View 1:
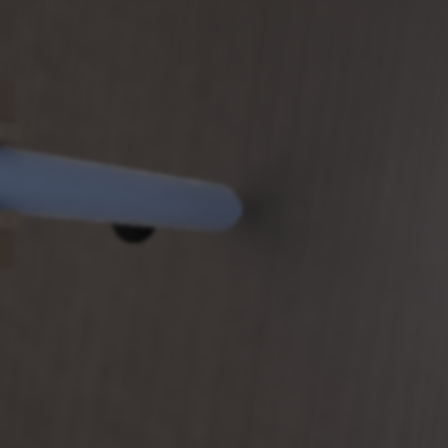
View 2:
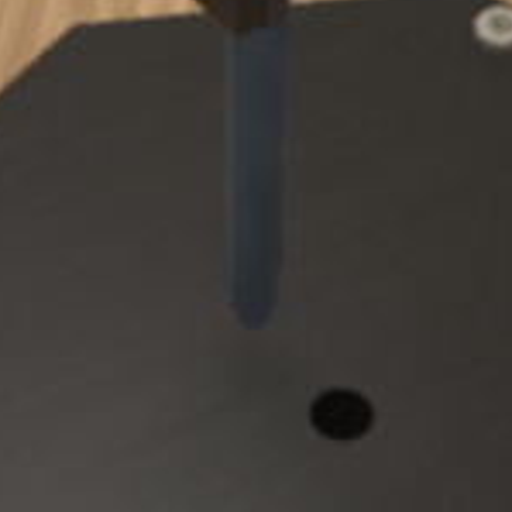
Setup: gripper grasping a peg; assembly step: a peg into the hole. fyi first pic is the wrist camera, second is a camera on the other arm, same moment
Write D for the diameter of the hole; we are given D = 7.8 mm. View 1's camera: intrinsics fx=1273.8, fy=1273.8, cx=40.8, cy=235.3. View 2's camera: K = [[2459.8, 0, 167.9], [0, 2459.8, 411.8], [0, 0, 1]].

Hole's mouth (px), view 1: (134, 217)
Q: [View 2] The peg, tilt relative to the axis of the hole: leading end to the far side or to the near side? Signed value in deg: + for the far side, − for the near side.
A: 0
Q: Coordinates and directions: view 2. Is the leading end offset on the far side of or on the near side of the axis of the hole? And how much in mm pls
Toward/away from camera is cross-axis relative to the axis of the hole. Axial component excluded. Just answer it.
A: 12 mm to the far side
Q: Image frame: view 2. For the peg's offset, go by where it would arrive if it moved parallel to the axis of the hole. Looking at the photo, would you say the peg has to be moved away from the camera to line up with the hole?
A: No
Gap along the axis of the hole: 4 mm
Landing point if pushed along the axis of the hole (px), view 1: (237, 210)
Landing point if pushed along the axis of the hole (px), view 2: (252, 332)
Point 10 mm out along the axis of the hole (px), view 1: (101, 213)
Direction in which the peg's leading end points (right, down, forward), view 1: [0.52, 0.03, 0.85]
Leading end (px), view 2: (252, 313)
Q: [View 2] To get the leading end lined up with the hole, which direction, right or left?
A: Right
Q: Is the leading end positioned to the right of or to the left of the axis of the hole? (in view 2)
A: Left
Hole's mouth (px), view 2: (341, 414)
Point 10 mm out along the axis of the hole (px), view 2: (345, 364)
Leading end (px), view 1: (227, 209)
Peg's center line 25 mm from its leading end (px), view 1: (144, 198)
